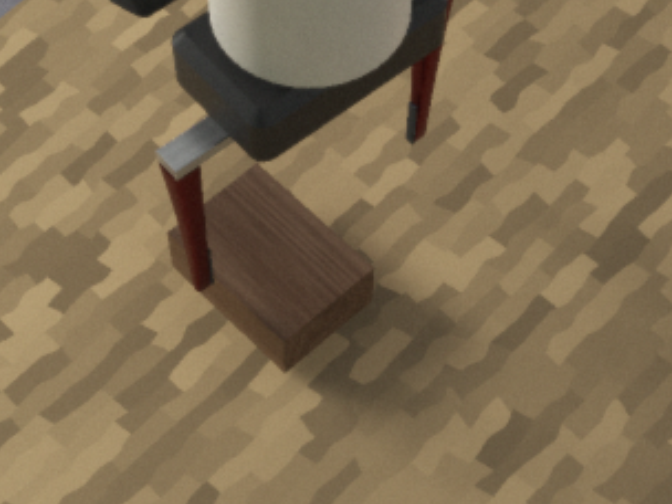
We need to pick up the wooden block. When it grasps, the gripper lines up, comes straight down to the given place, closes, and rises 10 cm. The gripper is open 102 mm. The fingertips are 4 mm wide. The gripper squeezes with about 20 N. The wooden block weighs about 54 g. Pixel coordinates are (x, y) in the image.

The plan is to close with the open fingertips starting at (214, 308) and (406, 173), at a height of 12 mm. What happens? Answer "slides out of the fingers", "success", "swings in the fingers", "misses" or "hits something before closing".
success
